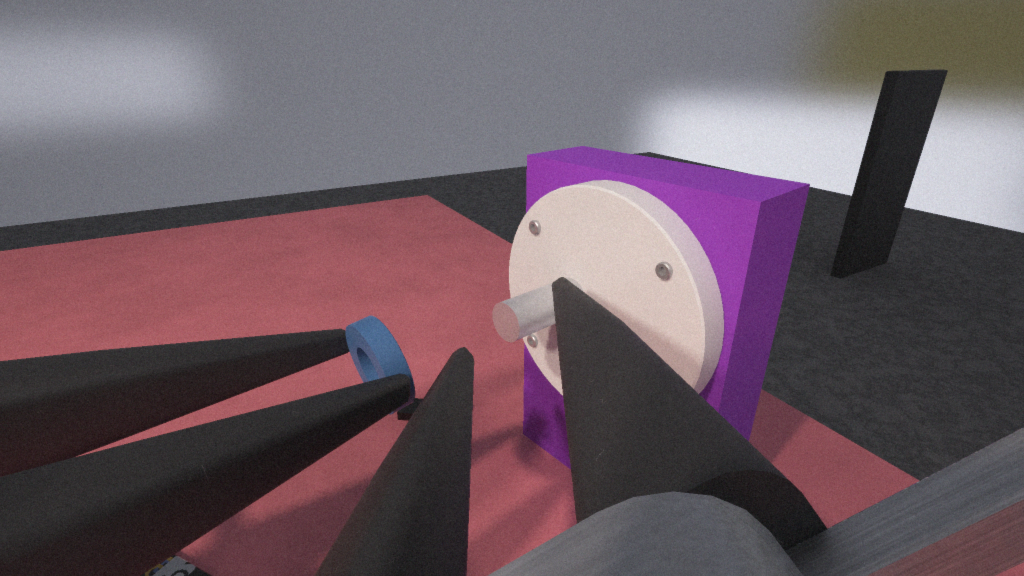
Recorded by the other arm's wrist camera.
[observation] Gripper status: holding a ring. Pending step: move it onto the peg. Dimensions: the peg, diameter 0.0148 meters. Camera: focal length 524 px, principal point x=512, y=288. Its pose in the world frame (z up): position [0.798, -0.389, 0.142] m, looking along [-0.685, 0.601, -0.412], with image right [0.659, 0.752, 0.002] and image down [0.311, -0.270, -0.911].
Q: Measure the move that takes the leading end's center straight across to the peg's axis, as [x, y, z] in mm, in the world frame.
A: [5.5, 0.0, 0.3]

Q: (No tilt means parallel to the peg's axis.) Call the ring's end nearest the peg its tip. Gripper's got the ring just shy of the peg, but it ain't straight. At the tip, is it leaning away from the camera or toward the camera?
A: Toward

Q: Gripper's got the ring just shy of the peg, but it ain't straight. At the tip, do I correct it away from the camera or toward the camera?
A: Away

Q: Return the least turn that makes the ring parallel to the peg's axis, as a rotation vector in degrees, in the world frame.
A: [-8, 0, 3]

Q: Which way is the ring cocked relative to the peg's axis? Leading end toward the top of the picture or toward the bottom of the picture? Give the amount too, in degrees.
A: 5° up

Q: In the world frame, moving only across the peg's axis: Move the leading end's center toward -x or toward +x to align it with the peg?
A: +x

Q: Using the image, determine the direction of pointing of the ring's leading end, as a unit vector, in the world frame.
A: [0.05, 0.99, 0.14]

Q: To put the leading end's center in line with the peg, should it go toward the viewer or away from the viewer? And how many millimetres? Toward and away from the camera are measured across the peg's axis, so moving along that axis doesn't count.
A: 4.8 mm toward

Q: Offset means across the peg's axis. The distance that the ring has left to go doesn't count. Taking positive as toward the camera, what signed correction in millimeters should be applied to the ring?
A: +4.8 mm

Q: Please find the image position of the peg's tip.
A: x=505, y=322

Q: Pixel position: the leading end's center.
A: x=390, y=359

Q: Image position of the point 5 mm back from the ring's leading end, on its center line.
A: x=375, y=366

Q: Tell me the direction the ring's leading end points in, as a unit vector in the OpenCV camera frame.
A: [0.78, -0.38, 0.50]

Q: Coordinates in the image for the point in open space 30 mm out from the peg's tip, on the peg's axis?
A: x=434, y=351

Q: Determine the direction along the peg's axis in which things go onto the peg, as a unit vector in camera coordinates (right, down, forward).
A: [0.75, -0.27, 0.60]

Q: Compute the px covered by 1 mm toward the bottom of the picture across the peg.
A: 2.8

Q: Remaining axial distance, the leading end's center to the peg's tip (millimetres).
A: 42.6 mm

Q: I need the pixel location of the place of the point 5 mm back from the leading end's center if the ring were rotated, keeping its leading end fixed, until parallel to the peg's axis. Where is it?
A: x=375, y=365

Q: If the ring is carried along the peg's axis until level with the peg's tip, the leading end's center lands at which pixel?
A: x=495, y=317

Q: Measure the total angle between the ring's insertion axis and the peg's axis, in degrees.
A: 8
